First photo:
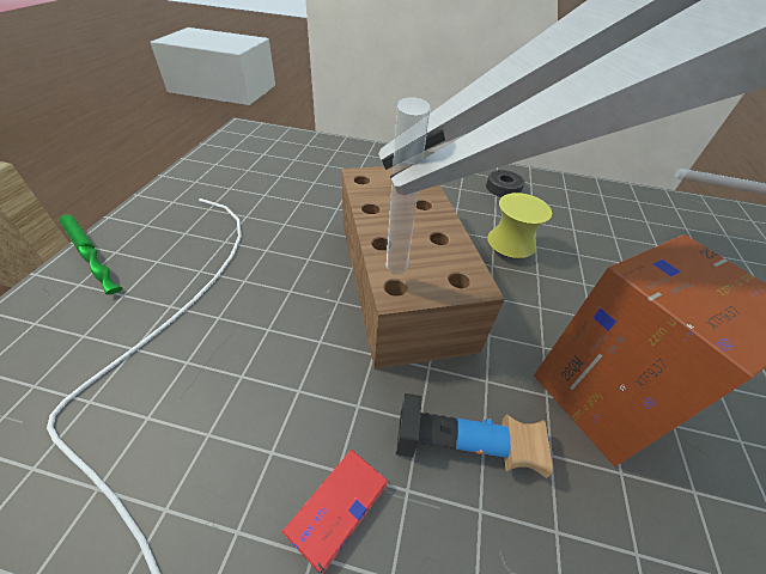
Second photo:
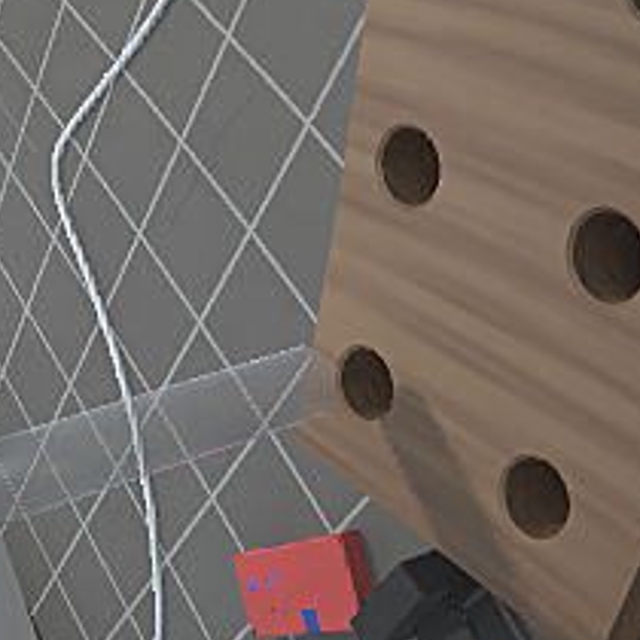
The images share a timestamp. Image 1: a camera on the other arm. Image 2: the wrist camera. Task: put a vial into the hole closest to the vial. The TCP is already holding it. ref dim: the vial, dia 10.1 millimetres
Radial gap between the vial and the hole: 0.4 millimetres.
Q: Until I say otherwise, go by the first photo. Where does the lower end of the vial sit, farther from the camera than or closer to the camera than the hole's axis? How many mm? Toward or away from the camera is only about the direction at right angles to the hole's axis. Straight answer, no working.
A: Farther, 3 mm

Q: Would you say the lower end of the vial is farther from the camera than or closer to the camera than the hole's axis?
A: Farther

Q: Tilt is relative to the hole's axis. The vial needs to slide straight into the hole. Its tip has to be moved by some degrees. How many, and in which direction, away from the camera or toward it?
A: 8 degrees, toward the camera.

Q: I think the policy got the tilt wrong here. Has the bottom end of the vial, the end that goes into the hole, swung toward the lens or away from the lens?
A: away

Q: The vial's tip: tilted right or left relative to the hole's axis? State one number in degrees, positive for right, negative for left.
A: 0
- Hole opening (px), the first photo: (395, 287)
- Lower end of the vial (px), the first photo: (396, 267)
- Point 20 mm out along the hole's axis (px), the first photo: (399, 256)
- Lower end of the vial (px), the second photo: (315, 379)
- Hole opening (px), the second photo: (363, 385)
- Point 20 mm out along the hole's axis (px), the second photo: (263, 407)
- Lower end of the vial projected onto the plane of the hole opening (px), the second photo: (368, 368)
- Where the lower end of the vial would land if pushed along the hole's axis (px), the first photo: (394, 283)

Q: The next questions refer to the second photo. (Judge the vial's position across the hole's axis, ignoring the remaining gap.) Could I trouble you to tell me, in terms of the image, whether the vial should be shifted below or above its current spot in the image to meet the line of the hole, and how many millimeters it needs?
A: Below, 2 mm

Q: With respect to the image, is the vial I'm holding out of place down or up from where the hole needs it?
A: up
